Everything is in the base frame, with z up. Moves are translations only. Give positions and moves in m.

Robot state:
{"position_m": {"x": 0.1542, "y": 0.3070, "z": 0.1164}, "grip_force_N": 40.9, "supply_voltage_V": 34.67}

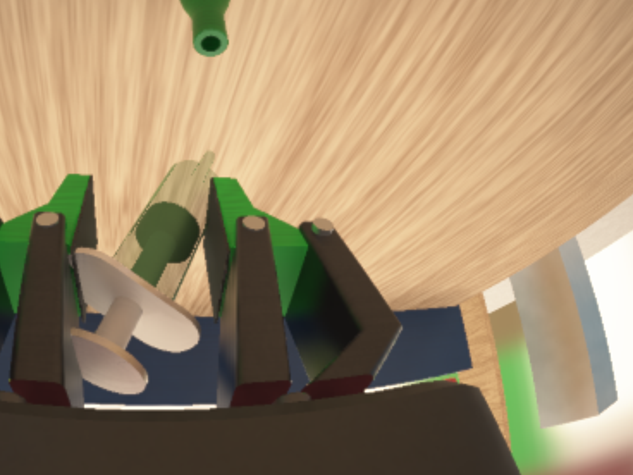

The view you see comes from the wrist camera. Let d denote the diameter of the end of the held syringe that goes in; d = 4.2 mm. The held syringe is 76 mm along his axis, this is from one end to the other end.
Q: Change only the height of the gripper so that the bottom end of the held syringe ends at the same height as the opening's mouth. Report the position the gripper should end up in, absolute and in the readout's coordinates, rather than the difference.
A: {"x": 0.1542, "y": 0.3070, "z": 0.0907}
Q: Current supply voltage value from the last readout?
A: 34.67 V
